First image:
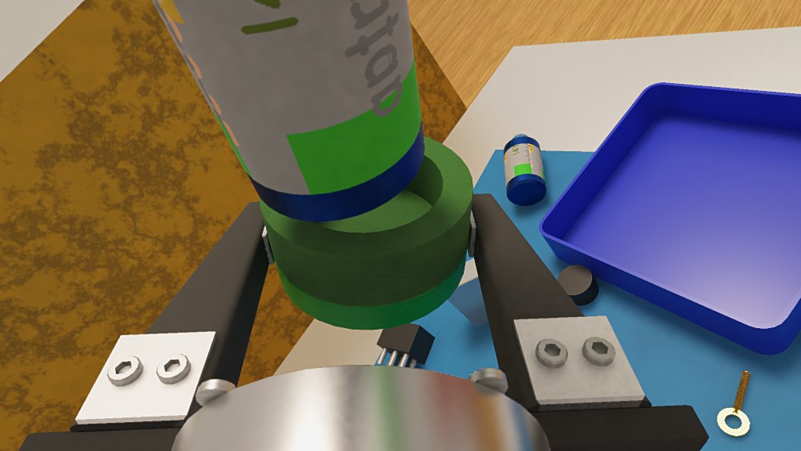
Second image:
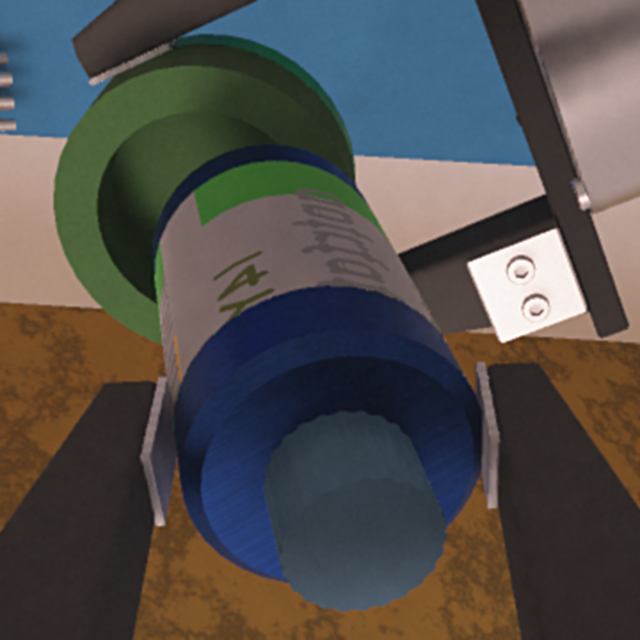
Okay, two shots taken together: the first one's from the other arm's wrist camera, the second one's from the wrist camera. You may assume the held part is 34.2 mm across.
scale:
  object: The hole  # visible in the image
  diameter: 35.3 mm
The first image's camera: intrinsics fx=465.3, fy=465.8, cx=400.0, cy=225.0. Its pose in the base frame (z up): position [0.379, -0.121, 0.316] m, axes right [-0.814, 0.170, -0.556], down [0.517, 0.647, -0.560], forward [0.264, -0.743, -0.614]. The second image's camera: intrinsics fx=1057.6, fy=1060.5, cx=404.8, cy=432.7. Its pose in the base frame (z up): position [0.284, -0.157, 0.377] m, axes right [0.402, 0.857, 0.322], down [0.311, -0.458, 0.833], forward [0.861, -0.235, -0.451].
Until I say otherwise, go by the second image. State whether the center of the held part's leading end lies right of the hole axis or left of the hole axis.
Right
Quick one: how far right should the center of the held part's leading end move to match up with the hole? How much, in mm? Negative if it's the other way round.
-9.9
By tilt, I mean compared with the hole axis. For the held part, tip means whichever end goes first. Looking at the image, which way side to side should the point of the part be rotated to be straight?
Right
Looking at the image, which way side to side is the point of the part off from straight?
Left
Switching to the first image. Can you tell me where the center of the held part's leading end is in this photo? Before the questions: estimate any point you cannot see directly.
[340, 161]
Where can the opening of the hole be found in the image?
[366, 181]
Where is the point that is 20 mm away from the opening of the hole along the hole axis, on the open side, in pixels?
[360, 101]
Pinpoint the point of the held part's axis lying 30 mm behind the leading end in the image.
[293, 15]
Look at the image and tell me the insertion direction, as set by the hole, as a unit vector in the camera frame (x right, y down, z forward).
[0.02, 0.75, 0.66]
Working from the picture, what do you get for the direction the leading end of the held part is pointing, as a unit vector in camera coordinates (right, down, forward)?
[0.13, 0.63, 0.77]
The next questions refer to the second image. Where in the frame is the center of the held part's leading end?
[265, 249]
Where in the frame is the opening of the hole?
[207, 220]
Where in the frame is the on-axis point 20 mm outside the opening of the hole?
[192, 269]
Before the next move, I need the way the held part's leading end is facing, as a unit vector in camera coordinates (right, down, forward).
[-0.24, -0.55, 0.80]
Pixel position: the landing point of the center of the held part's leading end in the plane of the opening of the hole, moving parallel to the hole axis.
[270, 221]
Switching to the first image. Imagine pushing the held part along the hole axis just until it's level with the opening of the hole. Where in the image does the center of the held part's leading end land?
[346, 207]
